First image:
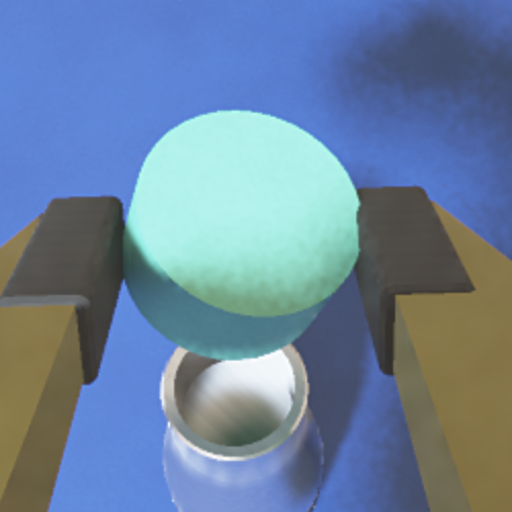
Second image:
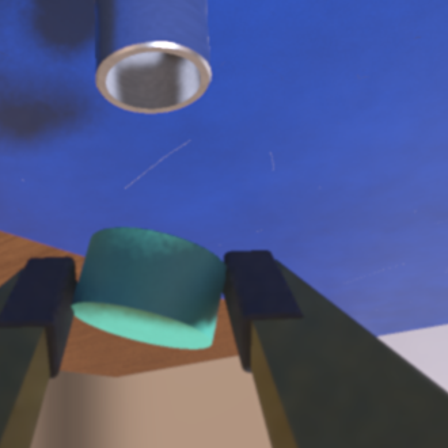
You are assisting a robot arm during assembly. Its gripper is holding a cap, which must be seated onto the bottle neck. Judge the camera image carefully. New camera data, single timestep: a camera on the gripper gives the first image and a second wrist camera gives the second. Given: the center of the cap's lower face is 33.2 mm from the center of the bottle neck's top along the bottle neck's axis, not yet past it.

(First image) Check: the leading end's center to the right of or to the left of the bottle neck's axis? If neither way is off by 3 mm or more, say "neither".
neither
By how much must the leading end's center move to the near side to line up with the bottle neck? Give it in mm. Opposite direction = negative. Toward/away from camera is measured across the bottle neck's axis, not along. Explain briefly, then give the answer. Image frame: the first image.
The first image: leading end at [224, 261], bottle neck at [234, 386]
The second image: leading end at [158, 255], bottle neck at [153, 82]
Let g be the gap along the axis, d the offset away from the first image's camera, and s the offset to the right in the first image
s ≈ 0.8 mm
In the first image it looks 14.8 mm out along the axis: 0.31 g + 0.95 d - 0.01 s = 14.8
In the second image it looks 30.0 mm out along the axis: 0.82 g + 0.57 d + 0.05 s = 30.0
Solving: g = 33.2 mm, d = 4.7 mm
Final answer: 4.7
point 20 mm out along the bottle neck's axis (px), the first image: [227, 338]
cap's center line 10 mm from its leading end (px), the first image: [244, 223]
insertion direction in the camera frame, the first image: [0.04, 0.47, 0.88]
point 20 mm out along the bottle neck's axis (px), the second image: [157, 177]
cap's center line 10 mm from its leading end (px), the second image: [145, 308]
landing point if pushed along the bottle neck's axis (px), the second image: [152, 97]
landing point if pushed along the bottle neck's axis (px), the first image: [235, 355]
